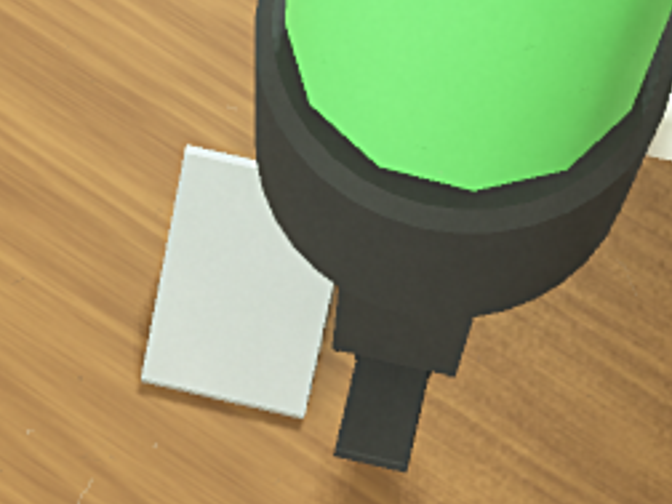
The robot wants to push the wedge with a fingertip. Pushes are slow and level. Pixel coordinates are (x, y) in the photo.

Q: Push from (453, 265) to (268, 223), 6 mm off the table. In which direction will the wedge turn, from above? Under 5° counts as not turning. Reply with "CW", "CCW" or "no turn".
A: CCW

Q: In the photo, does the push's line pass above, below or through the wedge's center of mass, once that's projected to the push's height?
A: Above it

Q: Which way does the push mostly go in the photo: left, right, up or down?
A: left
